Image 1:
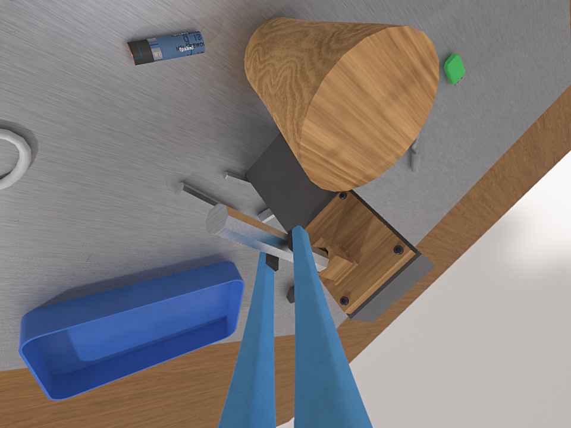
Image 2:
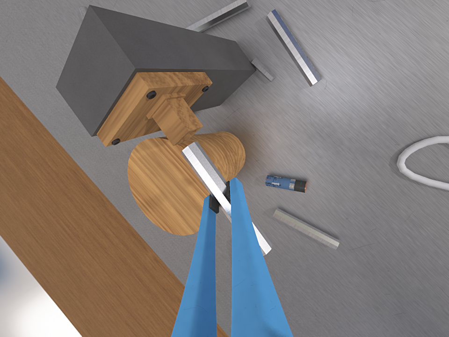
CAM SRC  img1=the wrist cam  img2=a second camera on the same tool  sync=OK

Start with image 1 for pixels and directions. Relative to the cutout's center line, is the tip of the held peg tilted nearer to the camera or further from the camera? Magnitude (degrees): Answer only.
0°

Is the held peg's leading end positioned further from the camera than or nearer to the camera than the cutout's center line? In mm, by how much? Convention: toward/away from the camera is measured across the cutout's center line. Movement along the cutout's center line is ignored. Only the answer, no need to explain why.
nearer, 6.2 mm

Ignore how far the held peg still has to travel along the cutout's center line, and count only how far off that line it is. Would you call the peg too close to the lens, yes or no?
Yes
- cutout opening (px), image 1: [319, 255]
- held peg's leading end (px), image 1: [319, 260]
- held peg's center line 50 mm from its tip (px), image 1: [270, 240]
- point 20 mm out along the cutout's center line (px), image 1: [302, 248]
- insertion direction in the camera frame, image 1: [0.58, 0.32, 0.75]
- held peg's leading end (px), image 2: [188, 147]
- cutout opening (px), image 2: [188, 136]
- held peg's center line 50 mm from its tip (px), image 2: [232, 207]
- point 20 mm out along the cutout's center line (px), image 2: [205, 159]
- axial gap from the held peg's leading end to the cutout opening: 7.4 mm
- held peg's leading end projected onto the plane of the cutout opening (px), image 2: [182, 138]
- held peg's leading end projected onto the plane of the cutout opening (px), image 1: [325, 263]

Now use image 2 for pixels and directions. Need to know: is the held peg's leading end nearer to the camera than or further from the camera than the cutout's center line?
nearer
